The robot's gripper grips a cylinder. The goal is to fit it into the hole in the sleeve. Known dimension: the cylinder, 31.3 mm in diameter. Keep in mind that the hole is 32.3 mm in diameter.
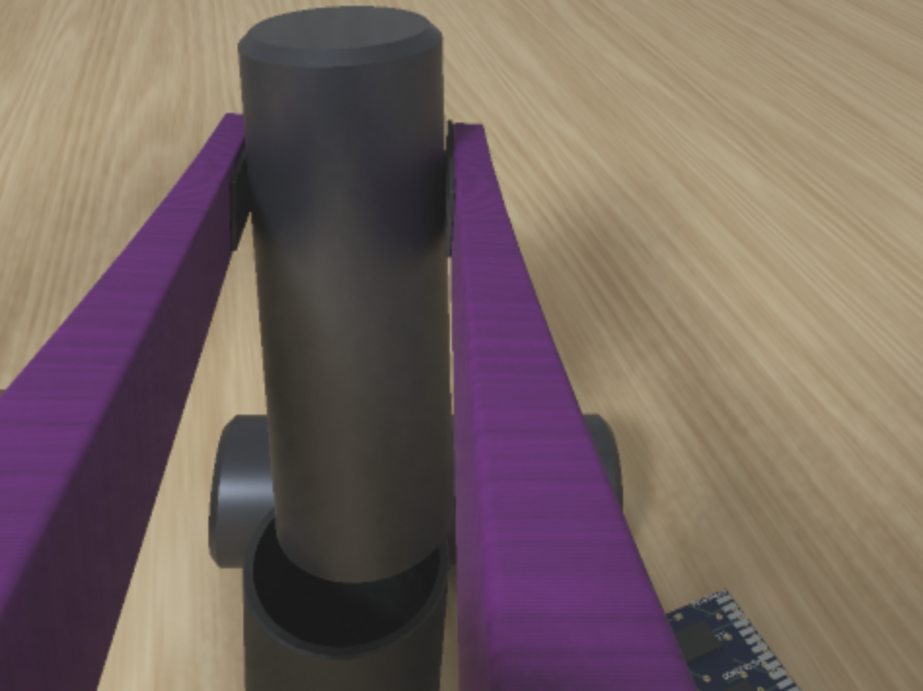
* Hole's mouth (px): [347, 556]
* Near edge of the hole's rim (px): [343, 647]
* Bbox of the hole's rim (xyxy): [252, 482, 439, 646]
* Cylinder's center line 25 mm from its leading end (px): [359, 396]
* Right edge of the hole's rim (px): [439, 553]
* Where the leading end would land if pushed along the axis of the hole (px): [365, 535]
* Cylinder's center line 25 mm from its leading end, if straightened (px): [370, 407]

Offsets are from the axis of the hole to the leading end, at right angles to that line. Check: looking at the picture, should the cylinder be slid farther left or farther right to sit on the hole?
Farther left

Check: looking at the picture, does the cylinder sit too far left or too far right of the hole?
Too far right

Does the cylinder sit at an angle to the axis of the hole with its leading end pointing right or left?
Right

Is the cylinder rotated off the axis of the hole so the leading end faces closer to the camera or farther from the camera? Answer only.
Closer

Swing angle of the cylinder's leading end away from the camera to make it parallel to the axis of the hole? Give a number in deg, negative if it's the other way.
7

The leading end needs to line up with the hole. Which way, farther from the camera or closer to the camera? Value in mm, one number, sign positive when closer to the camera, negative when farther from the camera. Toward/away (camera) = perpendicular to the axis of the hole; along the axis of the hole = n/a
4.2

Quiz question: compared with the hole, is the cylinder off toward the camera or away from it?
Away from it

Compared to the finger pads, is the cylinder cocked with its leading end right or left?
Right
